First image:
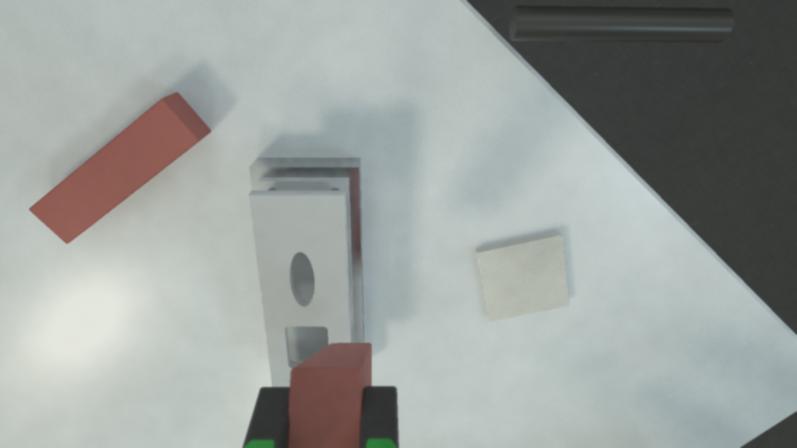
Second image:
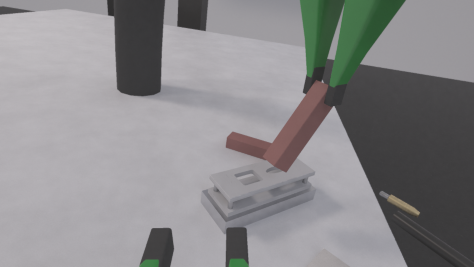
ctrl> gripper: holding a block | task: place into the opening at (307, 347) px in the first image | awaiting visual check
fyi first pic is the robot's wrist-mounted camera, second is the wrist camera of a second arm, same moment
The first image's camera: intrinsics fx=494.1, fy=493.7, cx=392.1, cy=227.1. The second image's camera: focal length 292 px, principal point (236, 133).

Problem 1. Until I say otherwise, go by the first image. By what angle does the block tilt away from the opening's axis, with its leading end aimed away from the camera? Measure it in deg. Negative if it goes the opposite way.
33
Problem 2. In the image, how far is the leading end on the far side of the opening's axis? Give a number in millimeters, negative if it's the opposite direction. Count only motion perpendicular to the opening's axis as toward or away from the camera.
-12
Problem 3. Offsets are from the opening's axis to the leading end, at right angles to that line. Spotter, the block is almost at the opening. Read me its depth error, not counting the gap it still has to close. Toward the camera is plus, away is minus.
+12 mm
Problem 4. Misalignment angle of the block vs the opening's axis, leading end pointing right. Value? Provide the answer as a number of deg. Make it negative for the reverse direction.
6
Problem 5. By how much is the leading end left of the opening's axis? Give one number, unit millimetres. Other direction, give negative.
-19
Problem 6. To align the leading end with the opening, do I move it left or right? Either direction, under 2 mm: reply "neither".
Left
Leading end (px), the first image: (350, 370)
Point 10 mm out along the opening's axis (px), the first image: (304, 362)
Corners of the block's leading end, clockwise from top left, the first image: (329, 342), (372, 342), (371, 397), (328, 397)
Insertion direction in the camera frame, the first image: [-0.02, -0.41, 0.91]
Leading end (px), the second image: (274, 164)
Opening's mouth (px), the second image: (248, 177)
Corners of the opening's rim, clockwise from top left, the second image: (233, 174), (252, 169), (264, 179), (244, 185)
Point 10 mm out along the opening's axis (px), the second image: (250, 168)
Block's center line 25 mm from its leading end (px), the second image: (290, 141)
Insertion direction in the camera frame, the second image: [-0.13, 0.88, 0.45]
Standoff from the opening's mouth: 25 mm
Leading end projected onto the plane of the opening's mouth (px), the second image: (269, 187)
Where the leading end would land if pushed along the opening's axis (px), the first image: (354, 331)
